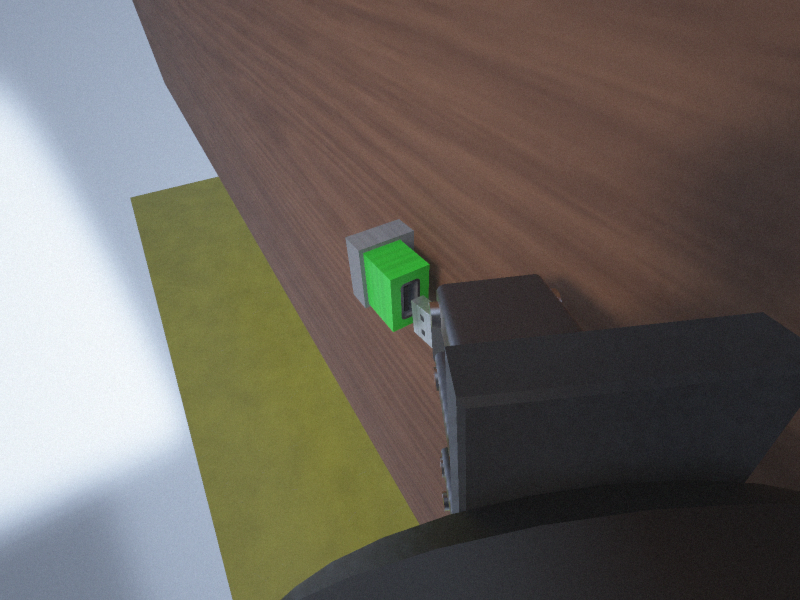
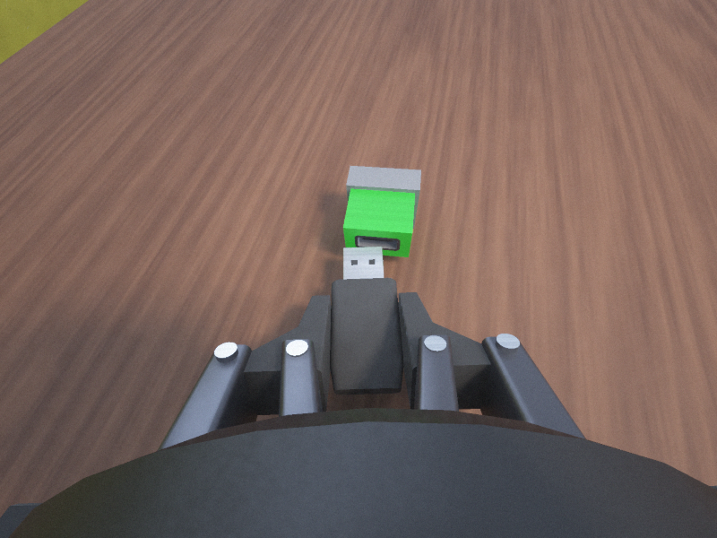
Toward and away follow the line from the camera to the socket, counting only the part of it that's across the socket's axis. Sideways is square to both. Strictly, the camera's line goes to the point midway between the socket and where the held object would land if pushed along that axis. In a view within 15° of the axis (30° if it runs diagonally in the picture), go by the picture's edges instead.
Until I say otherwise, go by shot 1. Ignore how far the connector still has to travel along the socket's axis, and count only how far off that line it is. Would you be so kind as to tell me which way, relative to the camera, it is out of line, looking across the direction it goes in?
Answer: Away from the camera

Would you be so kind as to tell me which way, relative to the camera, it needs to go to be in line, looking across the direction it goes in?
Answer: Toward the camera

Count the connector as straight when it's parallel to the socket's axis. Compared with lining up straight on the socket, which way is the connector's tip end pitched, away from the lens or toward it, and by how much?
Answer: Away from the lens, 8.0°

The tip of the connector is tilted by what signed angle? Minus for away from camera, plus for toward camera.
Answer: -8.0°
